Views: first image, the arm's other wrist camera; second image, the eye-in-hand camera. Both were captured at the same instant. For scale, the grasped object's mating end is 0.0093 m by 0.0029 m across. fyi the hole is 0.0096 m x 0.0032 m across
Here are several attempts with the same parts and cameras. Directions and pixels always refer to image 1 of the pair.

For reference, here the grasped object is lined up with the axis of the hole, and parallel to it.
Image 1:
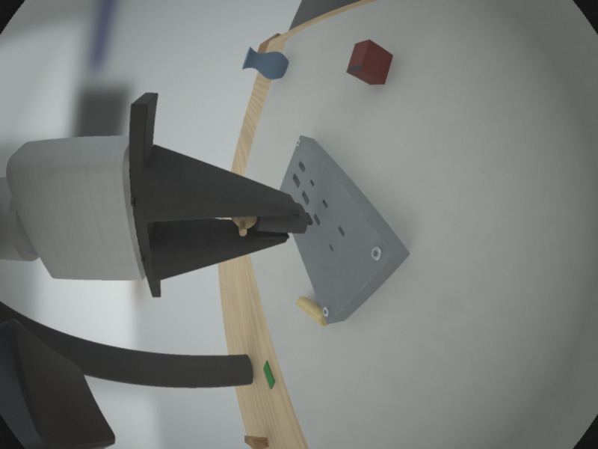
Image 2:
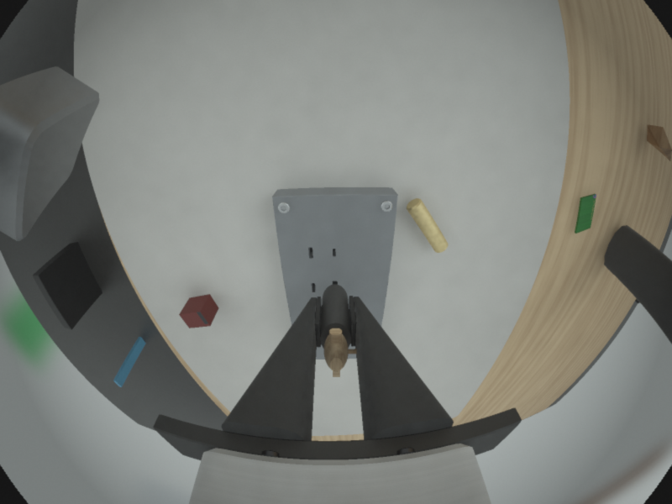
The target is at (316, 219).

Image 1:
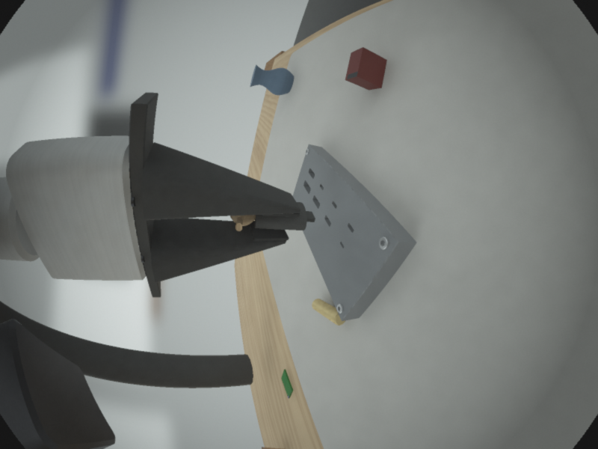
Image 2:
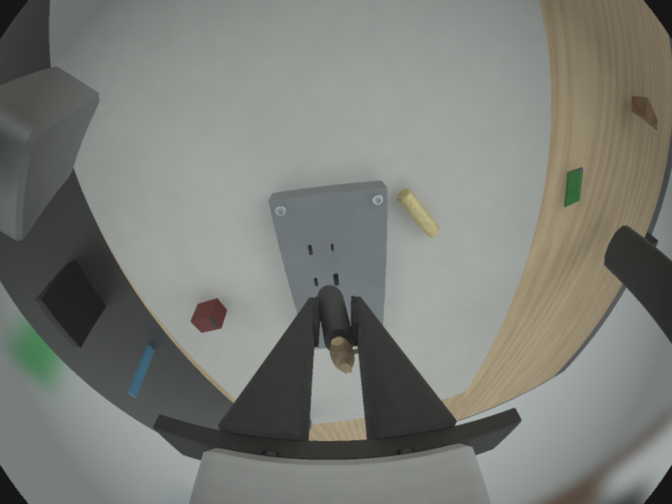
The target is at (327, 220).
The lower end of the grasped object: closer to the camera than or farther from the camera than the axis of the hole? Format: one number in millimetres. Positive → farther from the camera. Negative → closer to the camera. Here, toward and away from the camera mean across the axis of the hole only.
-6
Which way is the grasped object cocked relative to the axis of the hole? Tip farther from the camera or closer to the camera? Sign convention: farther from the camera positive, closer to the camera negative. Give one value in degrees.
-7
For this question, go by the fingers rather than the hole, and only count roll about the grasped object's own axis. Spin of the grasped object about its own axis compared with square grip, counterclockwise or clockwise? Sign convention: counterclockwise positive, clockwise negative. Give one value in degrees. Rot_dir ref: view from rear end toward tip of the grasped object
10
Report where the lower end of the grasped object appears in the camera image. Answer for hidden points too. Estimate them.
(313, 216)
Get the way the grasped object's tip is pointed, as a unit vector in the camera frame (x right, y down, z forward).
[0.97, 0.05, 0.25]
